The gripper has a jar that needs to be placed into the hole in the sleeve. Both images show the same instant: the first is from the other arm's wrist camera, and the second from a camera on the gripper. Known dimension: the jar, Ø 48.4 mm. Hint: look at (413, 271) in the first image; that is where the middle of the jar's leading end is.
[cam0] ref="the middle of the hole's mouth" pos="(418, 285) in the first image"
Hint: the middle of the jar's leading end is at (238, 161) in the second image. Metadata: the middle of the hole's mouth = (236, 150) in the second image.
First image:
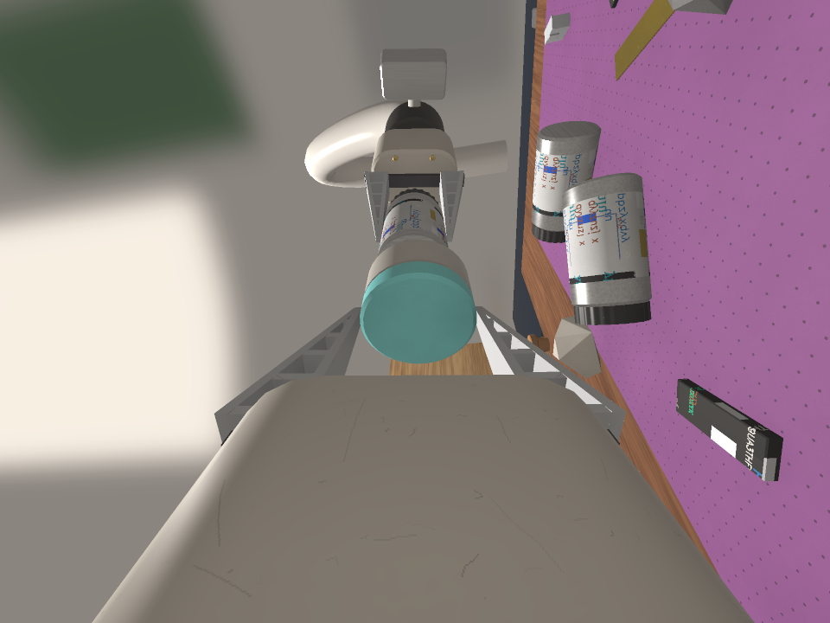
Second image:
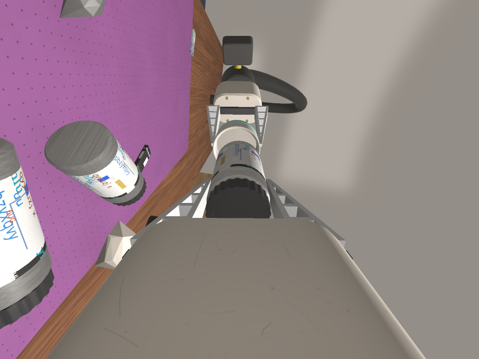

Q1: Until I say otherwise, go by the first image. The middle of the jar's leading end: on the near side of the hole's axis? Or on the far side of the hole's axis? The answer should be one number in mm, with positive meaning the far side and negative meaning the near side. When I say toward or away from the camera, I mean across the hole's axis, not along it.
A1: 4.4
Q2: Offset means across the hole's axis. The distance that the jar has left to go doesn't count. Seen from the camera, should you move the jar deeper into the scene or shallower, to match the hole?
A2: Shallower
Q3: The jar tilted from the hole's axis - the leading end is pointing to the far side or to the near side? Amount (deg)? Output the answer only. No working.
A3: 0°
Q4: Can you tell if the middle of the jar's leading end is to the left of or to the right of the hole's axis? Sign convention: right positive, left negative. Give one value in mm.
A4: -2.7
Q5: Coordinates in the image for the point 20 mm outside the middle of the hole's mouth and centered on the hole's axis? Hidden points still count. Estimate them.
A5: (417, 268)
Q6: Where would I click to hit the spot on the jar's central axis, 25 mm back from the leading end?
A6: (413, 253)
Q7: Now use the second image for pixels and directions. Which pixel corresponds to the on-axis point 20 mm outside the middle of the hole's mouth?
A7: (236, 156)
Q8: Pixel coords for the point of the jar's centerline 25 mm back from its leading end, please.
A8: (238, 170)
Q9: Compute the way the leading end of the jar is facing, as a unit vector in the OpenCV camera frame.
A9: [0.00, -0.48, 0.88]
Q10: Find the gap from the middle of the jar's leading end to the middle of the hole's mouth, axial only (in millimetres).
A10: 23.3
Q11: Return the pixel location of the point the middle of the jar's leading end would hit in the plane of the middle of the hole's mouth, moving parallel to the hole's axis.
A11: (238, 153)
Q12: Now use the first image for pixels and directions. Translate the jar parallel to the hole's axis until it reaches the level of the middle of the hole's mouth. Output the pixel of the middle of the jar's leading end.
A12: (413, 292)
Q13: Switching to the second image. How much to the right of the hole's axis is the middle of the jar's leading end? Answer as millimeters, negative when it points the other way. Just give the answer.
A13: 2.9
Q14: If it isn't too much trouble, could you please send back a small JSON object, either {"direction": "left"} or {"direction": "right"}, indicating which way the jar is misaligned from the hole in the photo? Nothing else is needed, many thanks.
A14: {"direction": "right"}
